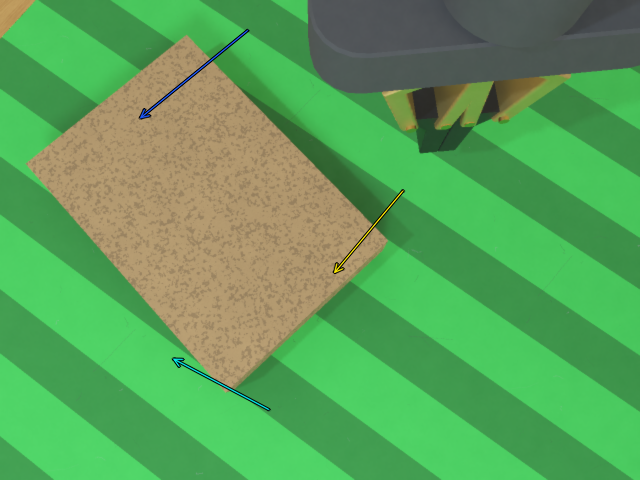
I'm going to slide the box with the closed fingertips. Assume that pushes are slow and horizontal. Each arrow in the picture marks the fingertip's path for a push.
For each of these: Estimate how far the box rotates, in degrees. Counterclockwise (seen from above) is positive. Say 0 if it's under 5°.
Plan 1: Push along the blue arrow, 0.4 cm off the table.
28
